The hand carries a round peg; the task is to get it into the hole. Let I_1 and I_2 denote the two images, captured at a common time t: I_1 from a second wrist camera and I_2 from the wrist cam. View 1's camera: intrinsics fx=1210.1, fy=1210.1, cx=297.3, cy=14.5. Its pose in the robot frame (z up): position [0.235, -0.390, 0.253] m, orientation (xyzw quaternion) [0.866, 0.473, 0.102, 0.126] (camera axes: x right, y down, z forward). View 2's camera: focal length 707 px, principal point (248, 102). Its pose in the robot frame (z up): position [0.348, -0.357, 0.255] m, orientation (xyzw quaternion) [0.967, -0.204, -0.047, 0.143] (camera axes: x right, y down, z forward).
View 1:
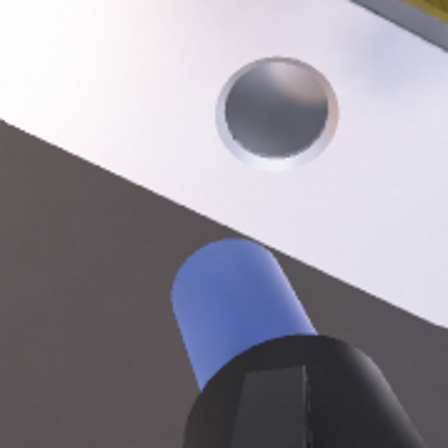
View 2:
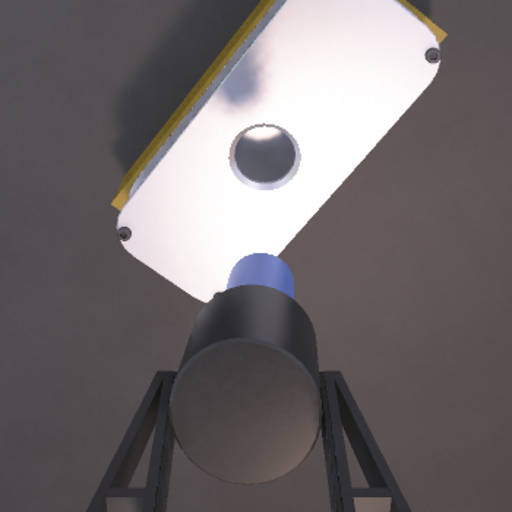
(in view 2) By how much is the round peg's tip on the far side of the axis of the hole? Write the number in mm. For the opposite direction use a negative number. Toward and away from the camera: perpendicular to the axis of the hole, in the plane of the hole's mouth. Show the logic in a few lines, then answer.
View 2: leading end at (261, 281), hole at (264, 157)
View 1: leading end at (225, 284), hole at (277, 114)
Let g be the gap along the axis, d the offset away from view 2's camera, and s the offset to the right in view 2
s ≈ 0.1 mm
In view 2 it looks 29.5 mm out along the axis: 0.37 g + 0.93 d = 29.5
In view 1 it looks -9.5 mm across the axis (right is positive): -1.0 d + 0.03 s = -9.5
Solving: g = 55.8 mm, d = 9.5 mm
So: +9.5

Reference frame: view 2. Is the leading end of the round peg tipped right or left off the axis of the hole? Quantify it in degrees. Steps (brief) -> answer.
Leading end at (261, 281)
50 mm back along its center line: (248, 383)
If it were straight, that would be at (256, 438)
The difference has a component of 9.6 px left
At about 5.9 px/mm, that's 9.6 / 5.9 = 1.6 mm
Its rear end leans asin(1.6 / 50) = 2° that way, so its leading end points right
So: right, 2°

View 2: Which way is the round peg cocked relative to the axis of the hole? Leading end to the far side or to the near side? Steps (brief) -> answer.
Leading end at (261, 281)
50 mm back along its center line: (248, 383)
If it were straight, that would be at (256, 438)
The difference has a component of 50.5 px to the near side
At about 4.87 px/mm, that's 50.5 / 4.87 = 10.4 mm
Its rear end leans asin(10.4 / 50) = 12° that way, so its leading end points to the far side
So: far side
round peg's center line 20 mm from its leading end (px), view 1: (258, 359)
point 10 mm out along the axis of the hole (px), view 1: (279, 137)
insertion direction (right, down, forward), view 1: [-0.06, -0.32, 0.95]
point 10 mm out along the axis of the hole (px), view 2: (264, 170)
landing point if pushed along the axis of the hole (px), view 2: (264, 185)
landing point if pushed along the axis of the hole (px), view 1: (225, 122)

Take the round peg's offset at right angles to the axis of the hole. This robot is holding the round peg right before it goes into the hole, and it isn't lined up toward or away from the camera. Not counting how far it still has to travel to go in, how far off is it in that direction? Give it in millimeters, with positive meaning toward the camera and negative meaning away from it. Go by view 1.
-0.9 mm
